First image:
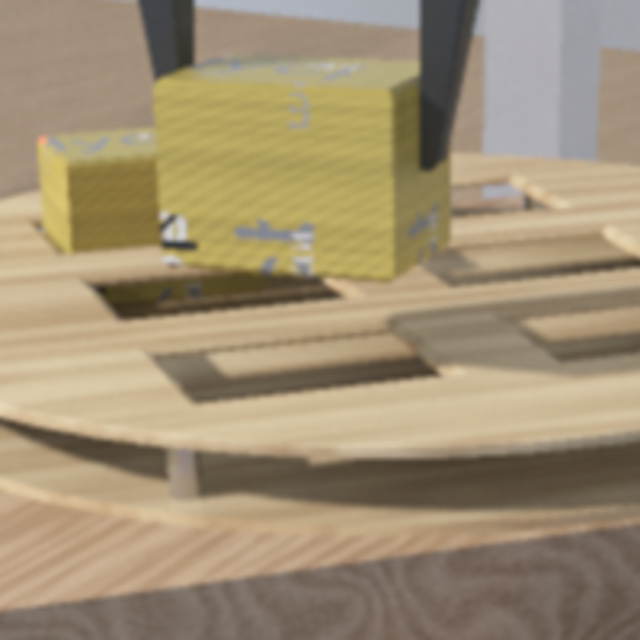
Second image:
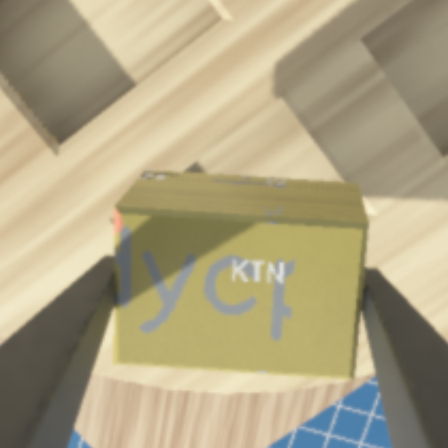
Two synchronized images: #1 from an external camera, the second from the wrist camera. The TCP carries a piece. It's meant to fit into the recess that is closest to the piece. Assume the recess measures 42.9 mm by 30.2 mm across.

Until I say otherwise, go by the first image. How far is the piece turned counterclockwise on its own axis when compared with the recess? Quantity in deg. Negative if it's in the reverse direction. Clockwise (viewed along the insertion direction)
-40.1
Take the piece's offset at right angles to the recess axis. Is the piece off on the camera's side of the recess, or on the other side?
the camera's side
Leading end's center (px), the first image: (308, 256)
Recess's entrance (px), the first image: (299, 360)
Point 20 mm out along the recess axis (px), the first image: (297, 241)
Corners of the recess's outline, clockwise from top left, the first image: (151, 349), (391, 323), (453, 372), (198, 401)
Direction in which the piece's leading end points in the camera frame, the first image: [0.02, 0.91, 0.41]
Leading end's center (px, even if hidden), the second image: (248, 243)
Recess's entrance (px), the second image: (242, 216)
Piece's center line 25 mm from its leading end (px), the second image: (239, 287)
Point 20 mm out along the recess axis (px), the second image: (236, 245)
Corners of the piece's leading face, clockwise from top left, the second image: (151, 173), (352, 186), (341, 311), (149, 298)
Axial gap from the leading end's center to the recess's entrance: 17.7 mm
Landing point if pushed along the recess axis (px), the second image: (252, 218)
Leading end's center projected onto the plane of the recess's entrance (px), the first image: (310, 362)
